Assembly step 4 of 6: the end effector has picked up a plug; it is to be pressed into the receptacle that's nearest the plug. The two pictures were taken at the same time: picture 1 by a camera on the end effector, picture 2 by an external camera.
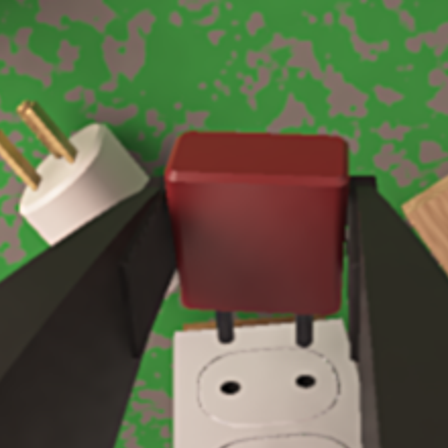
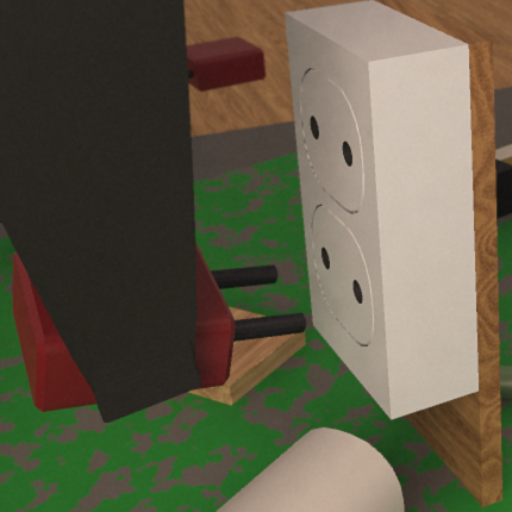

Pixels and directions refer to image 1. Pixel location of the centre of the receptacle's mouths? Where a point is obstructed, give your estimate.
x=268, y=384

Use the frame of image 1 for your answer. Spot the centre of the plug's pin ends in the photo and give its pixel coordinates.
x=265, y=341

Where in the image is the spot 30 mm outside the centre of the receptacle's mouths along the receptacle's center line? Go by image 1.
x=263, y=287

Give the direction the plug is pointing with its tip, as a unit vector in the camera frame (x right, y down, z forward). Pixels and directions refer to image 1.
[-0.04, 0.77, 0.63]

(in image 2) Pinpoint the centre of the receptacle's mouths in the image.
x=341, y=274

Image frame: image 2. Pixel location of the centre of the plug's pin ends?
x=289, y=297

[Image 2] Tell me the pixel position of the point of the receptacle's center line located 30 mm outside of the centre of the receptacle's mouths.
x=209, y=308

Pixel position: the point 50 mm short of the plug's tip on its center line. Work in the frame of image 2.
x=49, y=324

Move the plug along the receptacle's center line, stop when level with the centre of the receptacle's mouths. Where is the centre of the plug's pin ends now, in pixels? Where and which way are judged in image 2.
x=341, y=283

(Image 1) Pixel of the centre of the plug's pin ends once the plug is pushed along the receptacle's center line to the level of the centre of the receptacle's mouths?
x=267, y=378

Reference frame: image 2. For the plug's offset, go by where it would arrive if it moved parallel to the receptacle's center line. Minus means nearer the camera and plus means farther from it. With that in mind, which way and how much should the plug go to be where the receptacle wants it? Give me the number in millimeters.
-1.0 mm

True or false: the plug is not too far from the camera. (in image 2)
False

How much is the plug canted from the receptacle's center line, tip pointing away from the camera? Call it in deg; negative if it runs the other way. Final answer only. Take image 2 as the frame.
+5

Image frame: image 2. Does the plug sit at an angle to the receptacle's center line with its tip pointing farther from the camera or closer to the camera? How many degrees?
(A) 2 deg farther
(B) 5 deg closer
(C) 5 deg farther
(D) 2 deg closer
C

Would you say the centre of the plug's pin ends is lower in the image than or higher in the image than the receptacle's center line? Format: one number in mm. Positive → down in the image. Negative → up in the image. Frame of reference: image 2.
+2.0

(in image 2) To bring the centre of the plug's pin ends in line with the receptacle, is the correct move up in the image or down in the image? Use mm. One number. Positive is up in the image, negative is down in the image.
+2.0

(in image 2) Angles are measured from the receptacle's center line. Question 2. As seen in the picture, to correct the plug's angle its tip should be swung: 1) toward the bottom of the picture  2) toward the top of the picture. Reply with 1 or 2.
2

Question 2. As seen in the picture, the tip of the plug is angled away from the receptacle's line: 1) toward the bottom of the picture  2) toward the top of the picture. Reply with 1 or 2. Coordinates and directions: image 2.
1

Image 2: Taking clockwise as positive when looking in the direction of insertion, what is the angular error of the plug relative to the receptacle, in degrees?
10°
